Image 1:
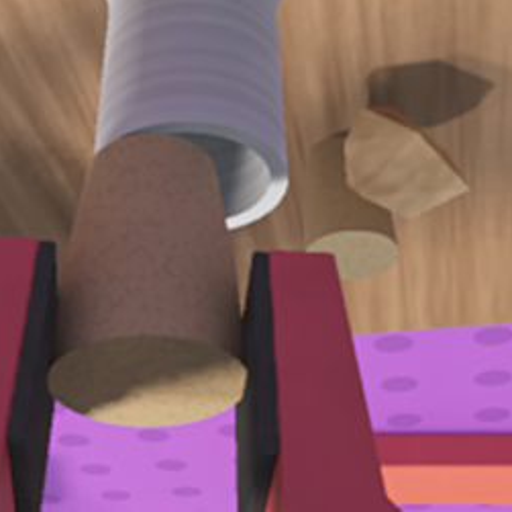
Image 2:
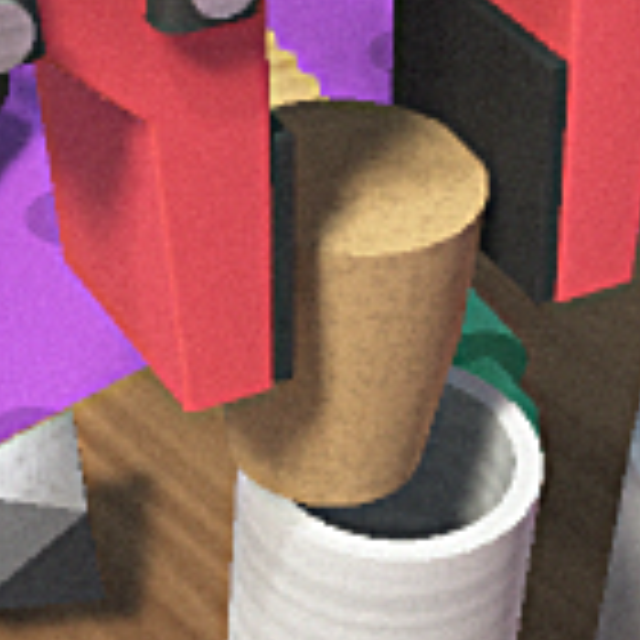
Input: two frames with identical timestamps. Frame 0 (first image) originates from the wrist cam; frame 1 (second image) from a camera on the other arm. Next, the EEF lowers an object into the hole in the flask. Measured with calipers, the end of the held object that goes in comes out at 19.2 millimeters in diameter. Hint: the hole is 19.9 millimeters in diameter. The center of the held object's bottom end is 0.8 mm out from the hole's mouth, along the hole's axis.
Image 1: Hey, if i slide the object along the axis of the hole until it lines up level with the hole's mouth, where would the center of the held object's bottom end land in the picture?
(152, 167)

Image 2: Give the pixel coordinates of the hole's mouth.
(390, 452)

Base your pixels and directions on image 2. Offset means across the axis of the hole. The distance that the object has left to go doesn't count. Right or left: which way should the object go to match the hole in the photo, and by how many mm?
Right, 5.3 mm

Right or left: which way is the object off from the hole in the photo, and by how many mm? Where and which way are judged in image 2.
Left, 5.3 mm

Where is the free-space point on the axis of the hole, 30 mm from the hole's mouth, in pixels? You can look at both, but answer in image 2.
(422, 147)

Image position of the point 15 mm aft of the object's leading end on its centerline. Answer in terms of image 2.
(338, 289)

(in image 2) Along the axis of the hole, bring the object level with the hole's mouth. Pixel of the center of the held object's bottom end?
(323, 449)

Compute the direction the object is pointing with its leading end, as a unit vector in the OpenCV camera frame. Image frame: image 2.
[-0.06, 0.80, 0.59]

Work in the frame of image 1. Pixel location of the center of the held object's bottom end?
(151, 173)

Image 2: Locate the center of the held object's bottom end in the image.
(324, 441)

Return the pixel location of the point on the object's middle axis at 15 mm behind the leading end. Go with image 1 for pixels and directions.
(149, 287)

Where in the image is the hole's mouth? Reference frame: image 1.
(189, 180)

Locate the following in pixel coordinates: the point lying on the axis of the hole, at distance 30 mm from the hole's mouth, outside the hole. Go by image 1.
(184, 435)

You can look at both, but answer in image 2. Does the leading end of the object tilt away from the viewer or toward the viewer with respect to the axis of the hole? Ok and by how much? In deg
Toward, 3 degrees

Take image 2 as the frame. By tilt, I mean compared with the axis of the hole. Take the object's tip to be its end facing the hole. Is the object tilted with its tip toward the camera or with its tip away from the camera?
It's tilted 3° with its tip toward the camera.

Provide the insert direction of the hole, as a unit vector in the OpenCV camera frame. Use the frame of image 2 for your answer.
[-0.05, 0.78, 0.63]
